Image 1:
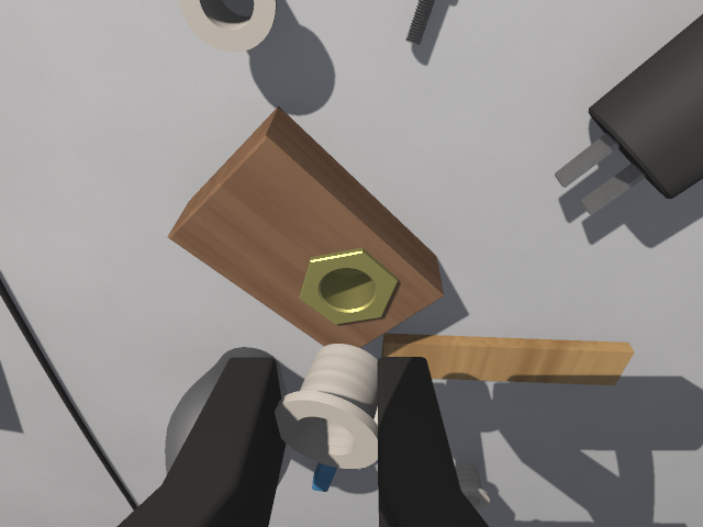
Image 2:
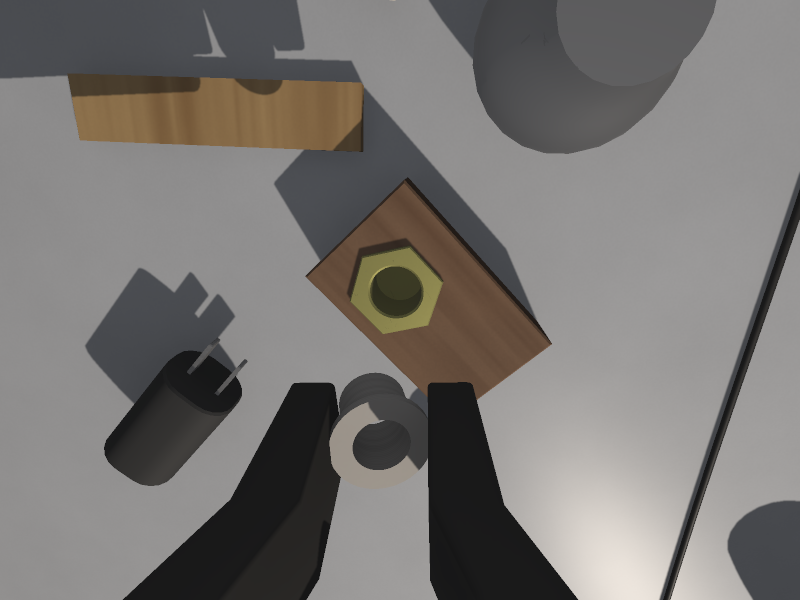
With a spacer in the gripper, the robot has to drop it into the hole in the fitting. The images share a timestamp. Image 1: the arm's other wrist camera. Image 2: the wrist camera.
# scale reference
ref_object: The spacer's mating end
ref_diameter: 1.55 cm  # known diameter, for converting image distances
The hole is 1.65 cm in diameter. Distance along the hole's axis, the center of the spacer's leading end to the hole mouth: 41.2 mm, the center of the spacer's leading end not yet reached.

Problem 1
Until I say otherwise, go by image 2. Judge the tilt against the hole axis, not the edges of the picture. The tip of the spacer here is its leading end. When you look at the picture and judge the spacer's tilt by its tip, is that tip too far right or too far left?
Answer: The tip is too far left.
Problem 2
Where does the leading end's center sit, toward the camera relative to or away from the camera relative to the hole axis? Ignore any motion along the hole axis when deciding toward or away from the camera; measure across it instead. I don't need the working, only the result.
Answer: Away
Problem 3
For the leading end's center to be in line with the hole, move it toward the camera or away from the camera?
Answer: Toward
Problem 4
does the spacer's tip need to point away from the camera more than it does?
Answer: no
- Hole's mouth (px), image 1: [347, 291]
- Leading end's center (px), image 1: [349, 369]
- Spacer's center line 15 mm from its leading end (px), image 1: [326, 431]
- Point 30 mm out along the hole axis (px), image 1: [343, 370]
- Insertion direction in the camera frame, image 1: [0.03, -0.61, 0.79]
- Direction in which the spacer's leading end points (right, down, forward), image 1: [0.28, -0.60, 0.75]
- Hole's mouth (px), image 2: [395, 292]
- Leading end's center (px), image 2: [372, 402]
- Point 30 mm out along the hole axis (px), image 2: [385, 327]
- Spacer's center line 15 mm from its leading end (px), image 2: [381, 442]
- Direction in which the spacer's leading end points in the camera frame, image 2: [-0.19, -0.30, 0.94]
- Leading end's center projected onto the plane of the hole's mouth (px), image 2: [389, 333]
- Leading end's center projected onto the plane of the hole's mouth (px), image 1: [354, 252]
